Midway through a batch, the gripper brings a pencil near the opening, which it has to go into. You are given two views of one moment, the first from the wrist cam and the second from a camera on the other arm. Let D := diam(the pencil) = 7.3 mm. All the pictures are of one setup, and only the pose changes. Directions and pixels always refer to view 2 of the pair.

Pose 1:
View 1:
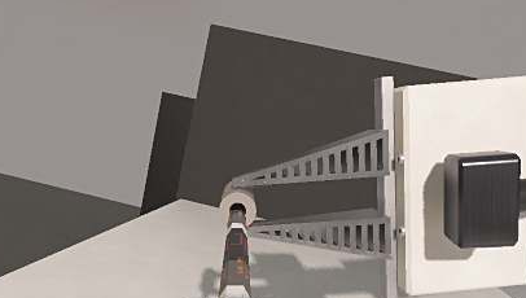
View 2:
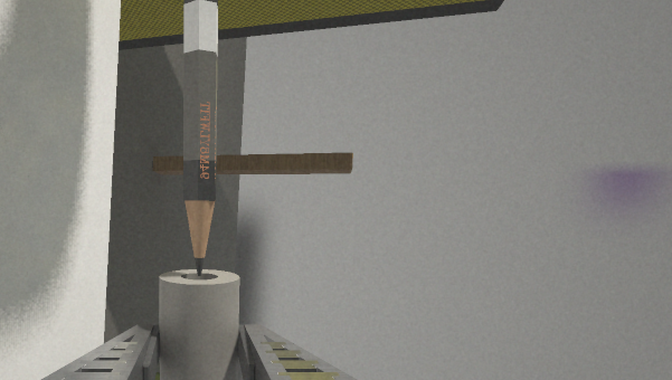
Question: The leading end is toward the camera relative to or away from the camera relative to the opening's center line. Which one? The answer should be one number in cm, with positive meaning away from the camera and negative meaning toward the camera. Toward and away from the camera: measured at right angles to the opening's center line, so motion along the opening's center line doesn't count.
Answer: 0.00
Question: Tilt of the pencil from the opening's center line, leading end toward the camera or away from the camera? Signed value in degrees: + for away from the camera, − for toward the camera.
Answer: 0.0
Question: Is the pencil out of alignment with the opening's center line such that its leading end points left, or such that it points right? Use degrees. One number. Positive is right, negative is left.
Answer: 0.0
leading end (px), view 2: x=199, y=275
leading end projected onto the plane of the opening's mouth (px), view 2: x=199, y=276

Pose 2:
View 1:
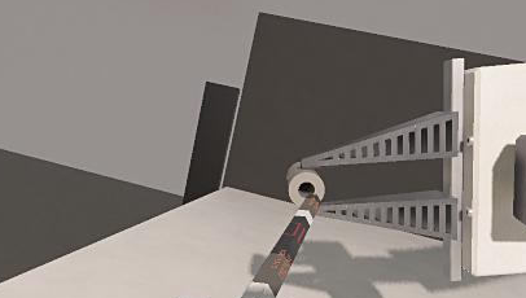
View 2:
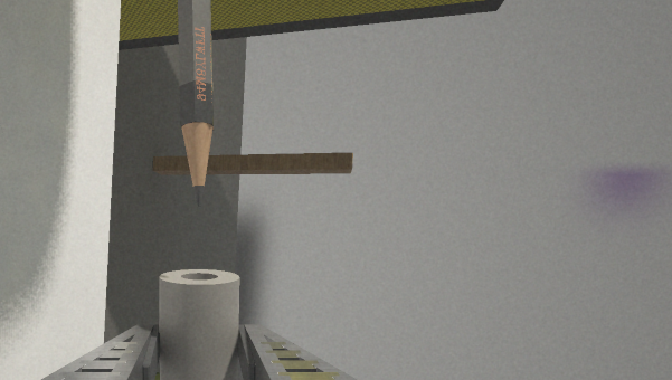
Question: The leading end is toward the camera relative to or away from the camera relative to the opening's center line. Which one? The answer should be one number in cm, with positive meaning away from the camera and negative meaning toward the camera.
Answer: -0.37
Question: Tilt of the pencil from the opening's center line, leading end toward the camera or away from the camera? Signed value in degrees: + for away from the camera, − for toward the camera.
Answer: -10.4
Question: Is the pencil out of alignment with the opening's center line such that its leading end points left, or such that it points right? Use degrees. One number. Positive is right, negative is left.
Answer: 1.6
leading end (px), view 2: x=199, y=206
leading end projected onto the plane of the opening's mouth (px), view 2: x=198, y=279
